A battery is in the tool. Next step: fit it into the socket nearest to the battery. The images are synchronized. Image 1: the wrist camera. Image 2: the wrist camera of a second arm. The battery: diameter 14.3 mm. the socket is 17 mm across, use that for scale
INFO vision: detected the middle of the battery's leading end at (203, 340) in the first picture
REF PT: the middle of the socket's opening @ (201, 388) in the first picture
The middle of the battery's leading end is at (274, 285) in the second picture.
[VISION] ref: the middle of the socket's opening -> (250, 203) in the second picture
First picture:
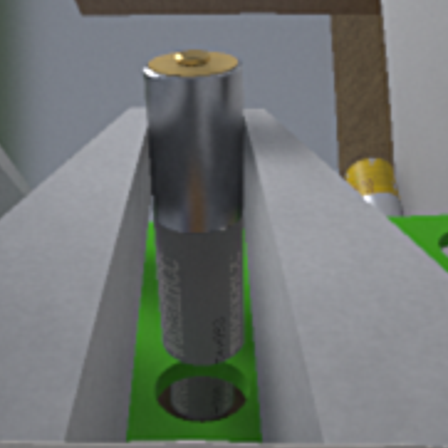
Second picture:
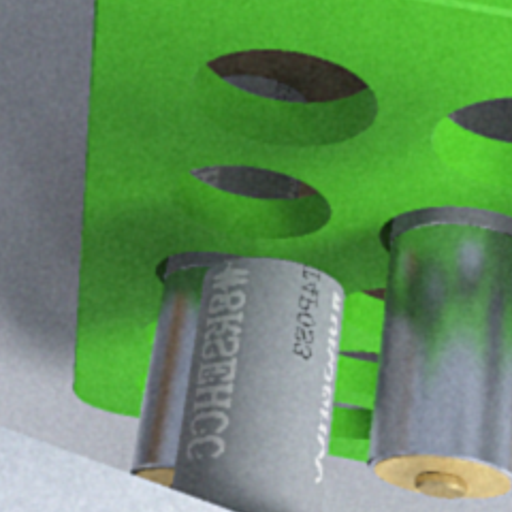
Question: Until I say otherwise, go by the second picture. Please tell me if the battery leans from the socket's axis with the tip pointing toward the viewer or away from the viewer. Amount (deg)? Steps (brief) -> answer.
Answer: If it were straight, the battery would be seen about 67° from end-on
It's seen about 66° from end-on
Its rear end leans 67 - 66 = 1° toward the viewer, so its tip points away from the viewer
Answer: 1° away
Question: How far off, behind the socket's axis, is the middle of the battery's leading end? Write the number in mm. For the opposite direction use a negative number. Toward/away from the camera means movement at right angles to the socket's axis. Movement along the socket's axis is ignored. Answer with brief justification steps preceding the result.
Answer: The second picture: tip at (274, 285), socket at (250, 203)
The first picture: tip at (203, 340), socket at (201, 388)
Let g be the gap along the axis, d the offset away from the second picture's camera, and s the offset to the right in the second picture
s ≈ 3.7 mm
In the second picture it looks 7.8 mm out along the axis: 0.9 g + 0.43 d - 0.01 s = 7.8
In the first picture it looks 0.3 mm across the axis (right is positive): 1.0 d - 0.08 s = 0.3
Solving: g = 8.4 mm, d = 0.6 mm
Answer: 0.6
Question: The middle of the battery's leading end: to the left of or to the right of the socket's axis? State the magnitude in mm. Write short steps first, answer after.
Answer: Tip at (274, 285), socket at (250, 203)
Gap along the axis ≈ 8.4 mm
Pushed straight in, it lands at (284, 211)
Its miss has a component of 35.4 px to the right
Scale that way ≈ 9.6 px/mm
Offset = 35.4 / 9.6 = 3.7 mm
Answer: 3.7 mm right
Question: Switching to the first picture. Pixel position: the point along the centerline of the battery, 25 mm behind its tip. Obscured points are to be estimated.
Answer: (198, 216)
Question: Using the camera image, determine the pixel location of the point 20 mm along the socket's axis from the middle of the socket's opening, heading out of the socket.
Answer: (201, 300)
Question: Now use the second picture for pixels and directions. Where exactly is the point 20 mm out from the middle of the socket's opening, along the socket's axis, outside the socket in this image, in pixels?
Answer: (221, 384)
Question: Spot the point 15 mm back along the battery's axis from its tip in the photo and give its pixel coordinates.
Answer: (255, 425)
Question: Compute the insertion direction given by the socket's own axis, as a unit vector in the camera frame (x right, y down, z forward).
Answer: [0.18, -0.88, 0.43]
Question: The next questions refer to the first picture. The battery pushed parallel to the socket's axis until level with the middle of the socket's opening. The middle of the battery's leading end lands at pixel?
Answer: (203, 374)
